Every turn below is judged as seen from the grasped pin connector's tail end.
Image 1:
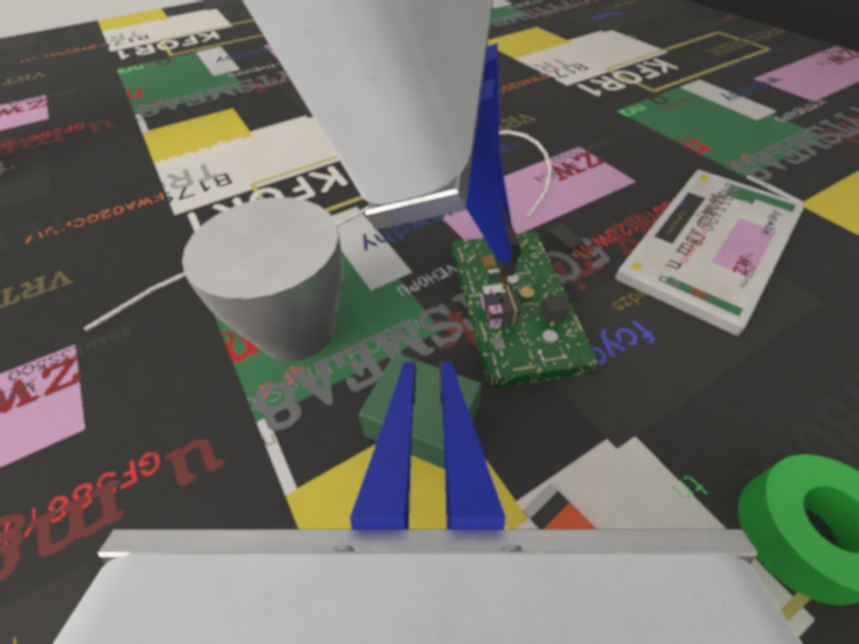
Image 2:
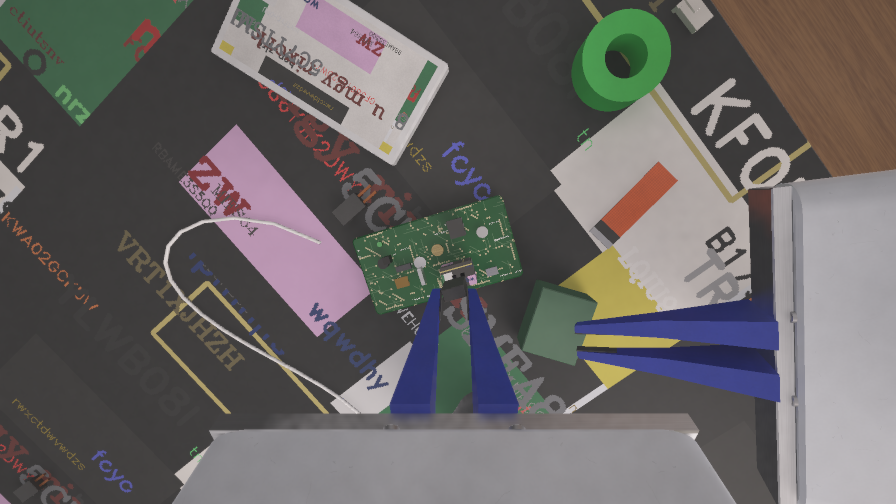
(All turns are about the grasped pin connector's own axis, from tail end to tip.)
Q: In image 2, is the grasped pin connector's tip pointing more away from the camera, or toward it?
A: Away
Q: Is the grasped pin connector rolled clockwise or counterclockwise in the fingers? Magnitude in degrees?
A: Counterclockwise, 17 deg
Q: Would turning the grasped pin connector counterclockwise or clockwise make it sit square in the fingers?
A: Clockwise
